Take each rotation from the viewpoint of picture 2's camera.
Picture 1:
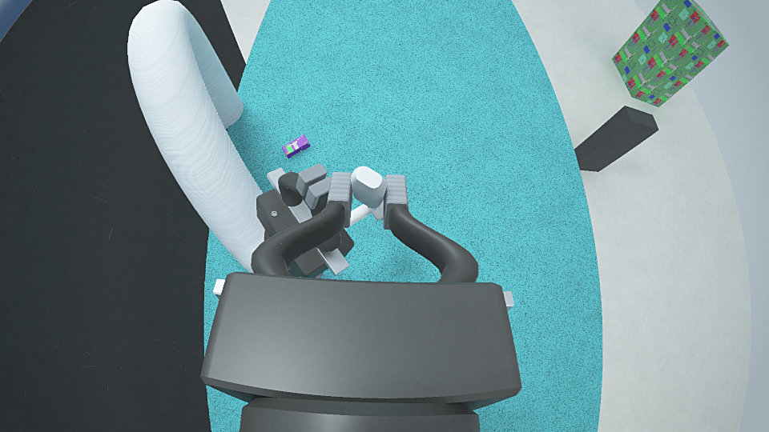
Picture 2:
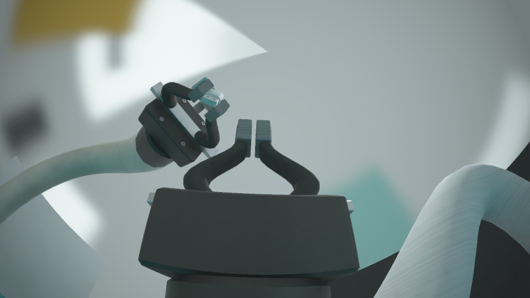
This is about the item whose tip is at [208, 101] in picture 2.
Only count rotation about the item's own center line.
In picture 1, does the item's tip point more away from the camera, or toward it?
away
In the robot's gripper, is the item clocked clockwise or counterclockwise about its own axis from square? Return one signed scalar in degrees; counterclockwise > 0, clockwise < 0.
30
